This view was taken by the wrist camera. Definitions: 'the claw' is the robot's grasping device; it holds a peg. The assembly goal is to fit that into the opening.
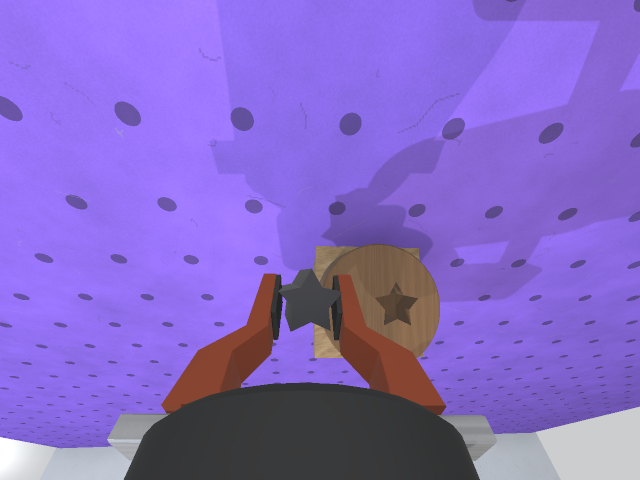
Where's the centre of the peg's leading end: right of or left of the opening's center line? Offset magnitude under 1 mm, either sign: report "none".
Left
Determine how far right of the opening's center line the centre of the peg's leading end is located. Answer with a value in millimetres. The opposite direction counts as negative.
-53.7
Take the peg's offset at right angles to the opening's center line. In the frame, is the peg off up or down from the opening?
up
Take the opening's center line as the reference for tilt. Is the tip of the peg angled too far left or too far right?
Too far left
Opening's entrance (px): (396, 305)
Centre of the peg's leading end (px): (299, 294)
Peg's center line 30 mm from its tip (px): (307, 300)
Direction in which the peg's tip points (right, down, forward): [-0.16, 0.14, 0.98]
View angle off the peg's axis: 8 degrees
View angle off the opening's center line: 23 degrees
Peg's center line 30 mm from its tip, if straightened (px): (301, 300)
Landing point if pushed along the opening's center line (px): (299, 293)
